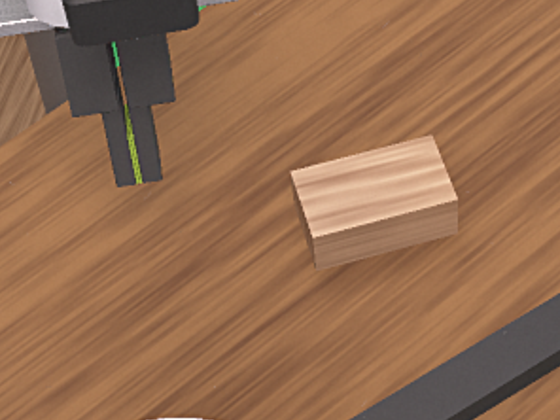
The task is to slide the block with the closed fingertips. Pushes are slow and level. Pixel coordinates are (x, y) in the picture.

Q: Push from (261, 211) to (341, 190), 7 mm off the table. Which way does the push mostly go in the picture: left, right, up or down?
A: right

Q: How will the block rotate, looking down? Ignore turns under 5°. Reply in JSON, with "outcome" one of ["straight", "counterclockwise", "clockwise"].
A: {"outcome": "clockwise"}
